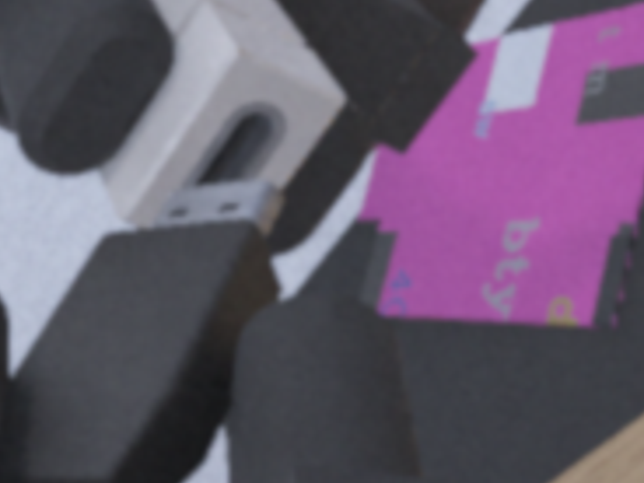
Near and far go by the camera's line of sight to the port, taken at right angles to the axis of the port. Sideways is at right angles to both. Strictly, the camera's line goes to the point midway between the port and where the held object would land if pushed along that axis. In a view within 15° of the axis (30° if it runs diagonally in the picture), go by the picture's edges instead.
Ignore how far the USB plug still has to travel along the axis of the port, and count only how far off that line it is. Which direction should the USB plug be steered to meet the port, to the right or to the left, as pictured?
It should be steered to the right.
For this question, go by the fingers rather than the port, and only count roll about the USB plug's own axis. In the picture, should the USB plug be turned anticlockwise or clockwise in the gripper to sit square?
clockwise
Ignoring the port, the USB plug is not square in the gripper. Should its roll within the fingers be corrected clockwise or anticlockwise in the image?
Clockwise
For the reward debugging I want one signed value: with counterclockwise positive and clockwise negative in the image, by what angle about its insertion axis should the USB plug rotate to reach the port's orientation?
36°
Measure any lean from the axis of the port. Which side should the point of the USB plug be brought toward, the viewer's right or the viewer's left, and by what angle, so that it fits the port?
The viewer's left, 31°
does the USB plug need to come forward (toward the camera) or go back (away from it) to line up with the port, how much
back, 4 mm
